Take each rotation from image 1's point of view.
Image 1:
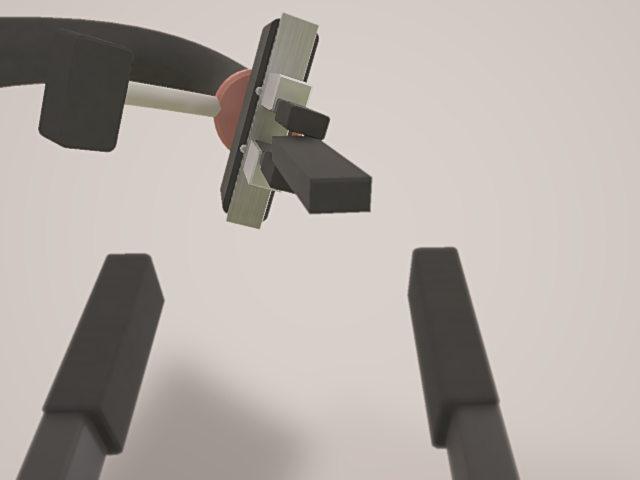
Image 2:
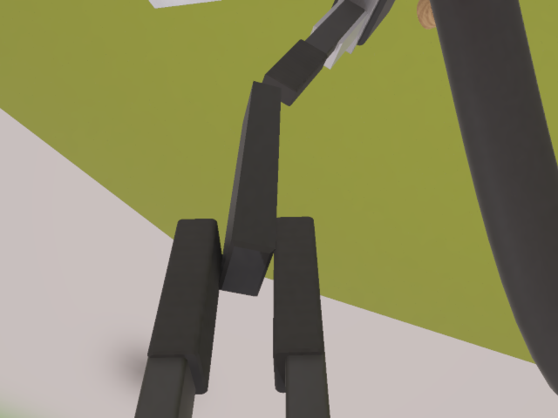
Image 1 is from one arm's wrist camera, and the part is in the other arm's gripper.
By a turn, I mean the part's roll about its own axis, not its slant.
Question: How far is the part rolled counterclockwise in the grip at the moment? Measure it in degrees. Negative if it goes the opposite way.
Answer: 16
